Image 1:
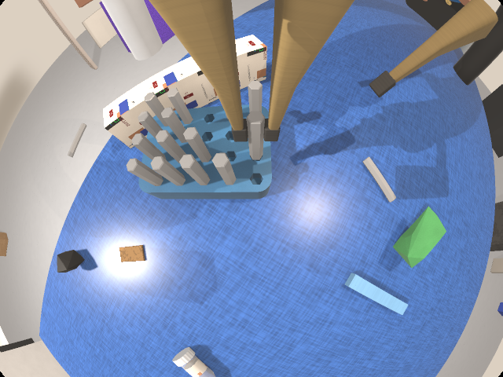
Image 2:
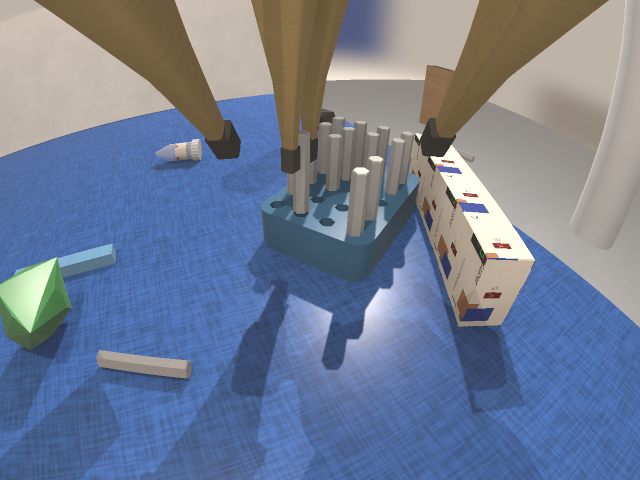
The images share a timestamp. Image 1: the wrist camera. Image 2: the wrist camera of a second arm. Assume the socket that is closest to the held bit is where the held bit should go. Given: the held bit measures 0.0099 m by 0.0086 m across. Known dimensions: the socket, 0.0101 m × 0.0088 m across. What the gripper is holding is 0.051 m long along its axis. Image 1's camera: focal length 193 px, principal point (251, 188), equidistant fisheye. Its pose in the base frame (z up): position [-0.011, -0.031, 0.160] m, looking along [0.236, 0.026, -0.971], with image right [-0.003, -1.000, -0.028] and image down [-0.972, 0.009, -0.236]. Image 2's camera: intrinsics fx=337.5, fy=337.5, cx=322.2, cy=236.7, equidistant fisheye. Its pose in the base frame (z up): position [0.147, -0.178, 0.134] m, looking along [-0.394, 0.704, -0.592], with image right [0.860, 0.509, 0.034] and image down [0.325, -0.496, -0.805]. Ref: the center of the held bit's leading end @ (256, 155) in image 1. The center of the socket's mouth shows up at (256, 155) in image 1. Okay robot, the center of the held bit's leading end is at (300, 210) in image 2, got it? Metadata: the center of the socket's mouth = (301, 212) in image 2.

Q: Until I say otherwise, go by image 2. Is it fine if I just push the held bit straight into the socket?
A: Yes. It's lined up and straight, so push it straight in.
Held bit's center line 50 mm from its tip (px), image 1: (255, 117)
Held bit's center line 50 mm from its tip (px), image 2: (301, 133)
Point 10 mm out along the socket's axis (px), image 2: (301, 198)
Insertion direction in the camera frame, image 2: [-0.03, 0.81, 0.59]
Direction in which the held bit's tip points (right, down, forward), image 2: [-0.03, 0.81, 0.59]
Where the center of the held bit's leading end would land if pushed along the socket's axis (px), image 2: (300, 212)
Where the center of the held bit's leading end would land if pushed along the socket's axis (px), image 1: (256, 155)
